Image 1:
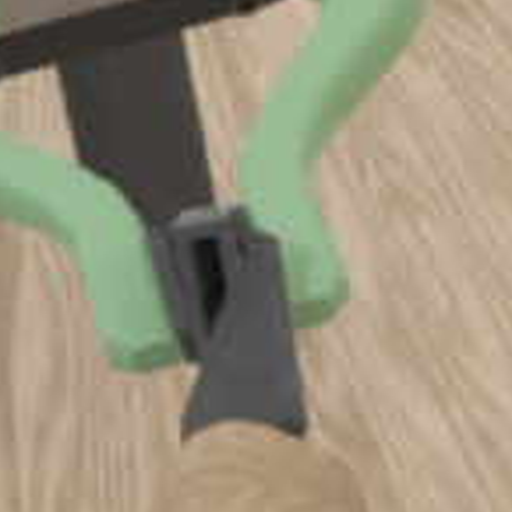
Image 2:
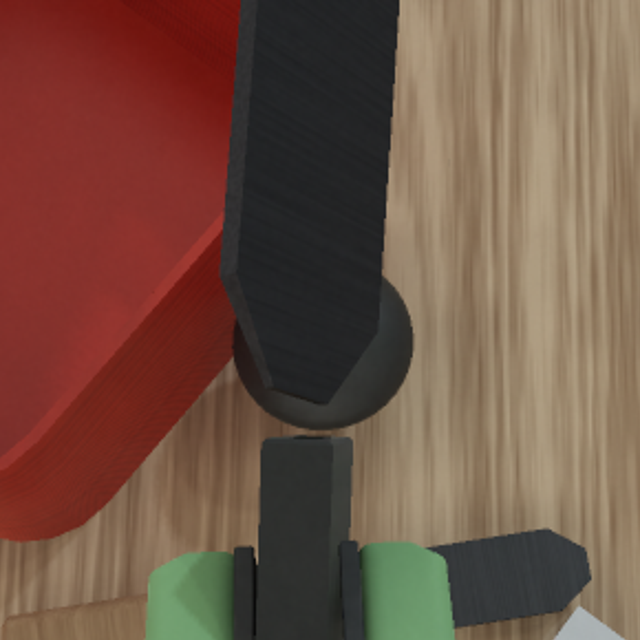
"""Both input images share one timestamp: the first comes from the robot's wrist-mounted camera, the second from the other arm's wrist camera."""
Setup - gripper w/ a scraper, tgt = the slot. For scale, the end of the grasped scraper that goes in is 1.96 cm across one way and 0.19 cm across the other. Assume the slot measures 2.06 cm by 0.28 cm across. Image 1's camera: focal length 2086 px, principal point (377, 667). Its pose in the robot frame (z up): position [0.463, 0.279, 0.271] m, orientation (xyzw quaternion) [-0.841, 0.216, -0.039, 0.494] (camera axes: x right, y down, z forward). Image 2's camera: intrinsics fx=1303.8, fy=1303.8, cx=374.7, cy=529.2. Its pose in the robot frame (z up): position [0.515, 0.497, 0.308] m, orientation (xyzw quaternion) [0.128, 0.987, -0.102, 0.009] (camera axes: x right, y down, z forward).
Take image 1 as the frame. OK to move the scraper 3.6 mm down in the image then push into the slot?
No. Tilt the scraper's back end 11° up in the image, pivoting on its tip. Twist it 33° counterclockwise, as seen from its back end. Then make that move, and slide it straight in.
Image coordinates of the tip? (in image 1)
(227, 308)
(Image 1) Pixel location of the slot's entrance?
(223, 342)
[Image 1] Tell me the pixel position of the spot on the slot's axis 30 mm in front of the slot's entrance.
(222, 374)
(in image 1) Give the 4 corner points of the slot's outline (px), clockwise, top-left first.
(188, 239), (217, 234), (258, 442), (230, 448)
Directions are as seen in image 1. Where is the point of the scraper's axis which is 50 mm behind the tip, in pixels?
(237, 483)
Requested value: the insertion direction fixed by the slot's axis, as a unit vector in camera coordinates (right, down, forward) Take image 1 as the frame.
[-0.07, -0.24, 0.97]
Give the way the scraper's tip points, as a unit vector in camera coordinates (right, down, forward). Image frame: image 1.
[-0.08, -0.42, 0.91]
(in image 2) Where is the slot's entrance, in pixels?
(312, 437)
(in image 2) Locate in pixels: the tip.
(297, 396)
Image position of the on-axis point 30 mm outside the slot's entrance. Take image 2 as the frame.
(323, 90)
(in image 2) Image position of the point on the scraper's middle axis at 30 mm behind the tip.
(321, 61)
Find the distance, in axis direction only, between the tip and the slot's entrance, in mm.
3.5 mm
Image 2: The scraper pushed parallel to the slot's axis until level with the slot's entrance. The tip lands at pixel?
(296, 437)
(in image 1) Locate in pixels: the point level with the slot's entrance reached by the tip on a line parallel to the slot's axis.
(227, 305)
